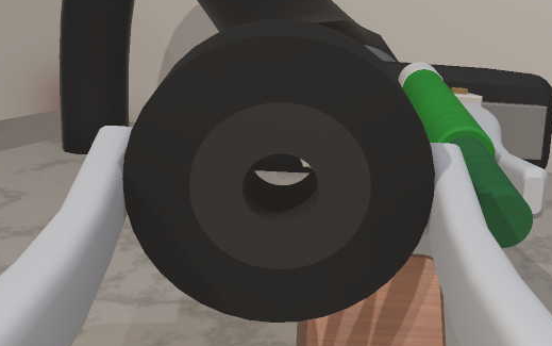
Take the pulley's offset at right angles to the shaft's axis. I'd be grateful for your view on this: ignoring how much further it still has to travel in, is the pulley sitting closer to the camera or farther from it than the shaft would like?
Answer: closer

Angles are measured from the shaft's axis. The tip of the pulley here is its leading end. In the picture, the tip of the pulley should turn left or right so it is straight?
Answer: right

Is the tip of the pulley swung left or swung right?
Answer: It's swung left.

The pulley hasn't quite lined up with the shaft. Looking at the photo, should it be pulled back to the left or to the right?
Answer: It should be pulled back to the right.

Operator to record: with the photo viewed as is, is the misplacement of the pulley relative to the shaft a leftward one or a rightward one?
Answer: Leftward

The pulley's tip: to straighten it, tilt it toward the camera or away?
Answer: Away, by 4°.

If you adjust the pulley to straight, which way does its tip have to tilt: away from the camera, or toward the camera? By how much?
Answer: Away from the camera, 4 degrees
